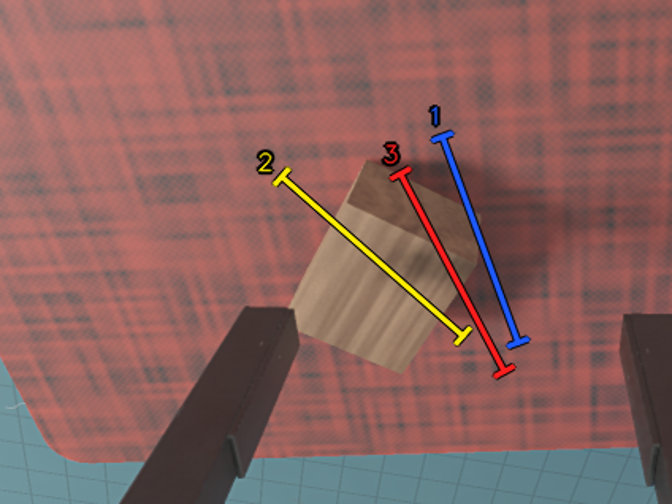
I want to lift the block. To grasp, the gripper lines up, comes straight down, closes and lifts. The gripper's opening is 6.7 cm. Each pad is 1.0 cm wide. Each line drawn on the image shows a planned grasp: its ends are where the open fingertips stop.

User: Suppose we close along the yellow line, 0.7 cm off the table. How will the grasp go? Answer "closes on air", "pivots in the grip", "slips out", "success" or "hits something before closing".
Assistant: success
